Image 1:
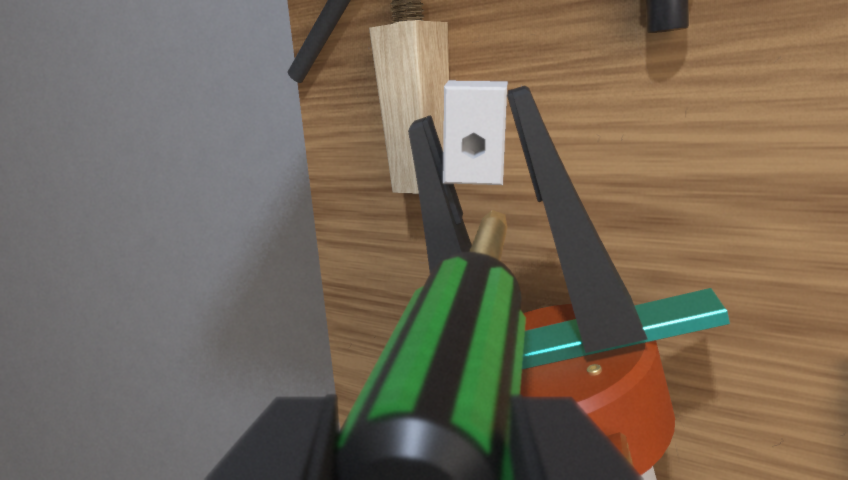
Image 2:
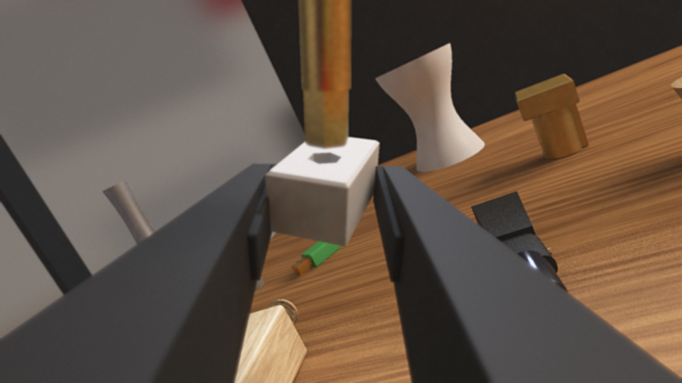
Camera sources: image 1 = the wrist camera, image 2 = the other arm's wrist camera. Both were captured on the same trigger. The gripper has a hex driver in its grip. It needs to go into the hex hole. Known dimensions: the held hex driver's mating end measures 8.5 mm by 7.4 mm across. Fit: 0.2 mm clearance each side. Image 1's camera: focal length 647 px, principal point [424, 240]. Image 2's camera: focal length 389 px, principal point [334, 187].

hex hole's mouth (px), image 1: [473, 145]
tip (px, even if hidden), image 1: [494, 222]
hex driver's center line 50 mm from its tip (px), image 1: [479, 275]
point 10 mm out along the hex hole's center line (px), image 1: [471, 152]
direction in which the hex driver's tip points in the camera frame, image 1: [0.18, -0.28, 0.94]
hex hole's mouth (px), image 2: [324, 157]
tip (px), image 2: [327, 143]
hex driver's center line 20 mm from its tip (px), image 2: [325, 26]
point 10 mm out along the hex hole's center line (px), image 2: [325, 119]
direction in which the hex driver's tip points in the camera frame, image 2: [0.01, 0.93, 0.36]
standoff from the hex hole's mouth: 11.9 mm
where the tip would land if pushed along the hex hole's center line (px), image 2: [326, 200]
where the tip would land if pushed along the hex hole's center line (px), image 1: [495, 210]
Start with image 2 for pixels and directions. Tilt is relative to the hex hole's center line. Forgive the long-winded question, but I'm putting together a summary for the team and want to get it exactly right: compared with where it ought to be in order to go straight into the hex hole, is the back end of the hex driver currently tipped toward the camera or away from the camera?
Away
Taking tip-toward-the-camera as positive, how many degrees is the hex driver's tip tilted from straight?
4 degrees
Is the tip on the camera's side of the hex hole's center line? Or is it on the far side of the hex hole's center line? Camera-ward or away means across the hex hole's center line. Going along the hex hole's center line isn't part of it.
camera's side
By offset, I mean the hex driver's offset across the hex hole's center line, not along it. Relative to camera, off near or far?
Near
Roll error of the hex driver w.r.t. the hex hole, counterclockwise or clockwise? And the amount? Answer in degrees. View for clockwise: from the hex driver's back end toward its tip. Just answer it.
counterclockwise, 12°
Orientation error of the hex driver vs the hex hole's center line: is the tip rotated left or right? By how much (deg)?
right, 2°
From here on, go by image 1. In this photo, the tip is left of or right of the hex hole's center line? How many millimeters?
right, 10.5 mm
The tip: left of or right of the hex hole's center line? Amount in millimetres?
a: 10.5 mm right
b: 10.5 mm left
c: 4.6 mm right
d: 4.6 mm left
a
